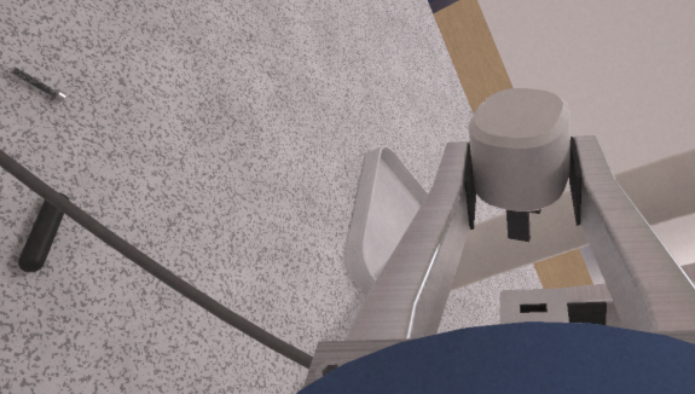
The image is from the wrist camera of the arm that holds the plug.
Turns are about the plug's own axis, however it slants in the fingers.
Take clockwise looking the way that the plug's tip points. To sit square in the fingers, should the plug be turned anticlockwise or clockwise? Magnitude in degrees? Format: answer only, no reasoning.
anticlockwise, 17 degrees
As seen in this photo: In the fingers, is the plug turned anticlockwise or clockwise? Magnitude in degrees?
clockwise, 17 degrees
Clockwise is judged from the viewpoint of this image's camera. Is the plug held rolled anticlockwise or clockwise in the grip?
clockwise
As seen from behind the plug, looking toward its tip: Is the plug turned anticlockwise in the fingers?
no
